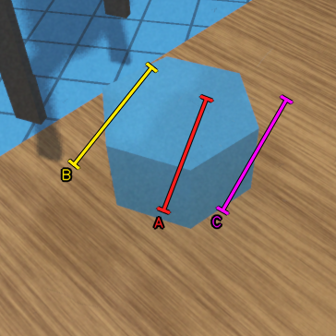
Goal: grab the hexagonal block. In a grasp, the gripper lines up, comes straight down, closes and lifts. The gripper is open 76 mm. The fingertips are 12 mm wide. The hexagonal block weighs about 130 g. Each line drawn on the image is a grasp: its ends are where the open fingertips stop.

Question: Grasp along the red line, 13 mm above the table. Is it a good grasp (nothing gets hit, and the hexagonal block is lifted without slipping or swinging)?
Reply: Yes.
